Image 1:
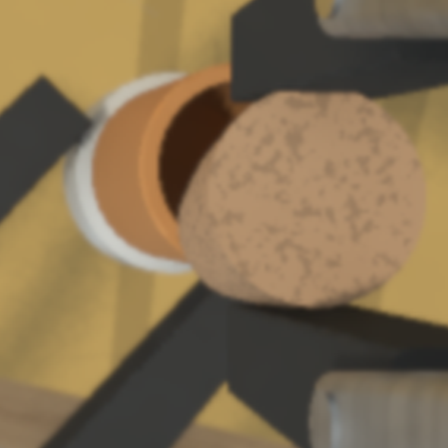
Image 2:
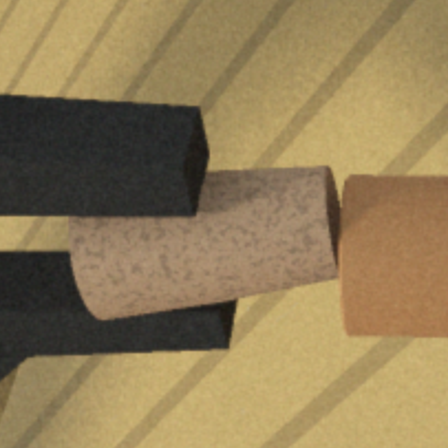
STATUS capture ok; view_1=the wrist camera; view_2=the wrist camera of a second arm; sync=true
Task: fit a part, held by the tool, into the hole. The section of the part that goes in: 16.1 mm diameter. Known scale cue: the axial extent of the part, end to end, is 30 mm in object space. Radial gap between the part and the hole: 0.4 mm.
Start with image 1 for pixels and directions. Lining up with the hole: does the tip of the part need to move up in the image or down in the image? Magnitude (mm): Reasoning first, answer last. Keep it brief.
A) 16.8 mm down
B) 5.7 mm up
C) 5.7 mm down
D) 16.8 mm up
Tip at x=249, y=226, hole at x=243, y=167
Gap along the axis ≈ 1.0 mm
Pushed straight in, it lands at x=246, y=226
Its miss has a component of 59.3 px down in the image
Scale that way ≈ 10.37 px/mm
Offset = 59.3 / 10.37 = 5.7 mm
So: B

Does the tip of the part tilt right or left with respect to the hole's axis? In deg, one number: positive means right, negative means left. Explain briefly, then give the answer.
Tip at x=249, y=226
20 mm back along its center line: x=292, y=207
If it were straight, that would be at x=311, y=231
The difference has a component of 18.3 px left
At about 11.6 px/mm, that's 18.3 / 11.6 = 1.6 mm
Its back end leans asin(1.6 / 20) = 5° that way, so its tip points right
So: +5

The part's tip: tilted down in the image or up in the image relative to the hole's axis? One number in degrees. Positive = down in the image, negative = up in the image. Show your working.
Tip at x=249, y=226
20 mm back along its center line: x=292, y=207
If it were straight, that would be at x=311, y=231
The difference has a component of 24.2 px up in the image
At about 12.06 px/mm, that's 24.2 / 12.06 = 2.0 mm
Its back end leans asin(2.0 / 20) = 6° that way, so its tip points down in the image
So: +6

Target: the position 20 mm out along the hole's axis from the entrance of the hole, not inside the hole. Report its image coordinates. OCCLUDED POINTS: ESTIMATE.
x=302, y=162

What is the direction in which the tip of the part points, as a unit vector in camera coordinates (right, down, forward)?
[-0.07, 0.10, 0.99]

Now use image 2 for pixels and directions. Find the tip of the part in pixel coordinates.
x=335, y=221

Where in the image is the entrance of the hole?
x=347, y=255

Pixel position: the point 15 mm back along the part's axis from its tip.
x=214, y=236

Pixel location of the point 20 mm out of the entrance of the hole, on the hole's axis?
x=188, y=254

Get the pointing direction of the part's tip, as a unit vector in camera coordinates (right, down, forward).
[0.99, -0.12, -0.01]

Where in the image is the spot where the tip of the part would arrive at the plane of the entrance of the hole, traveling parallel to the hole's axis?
x=344, y=221
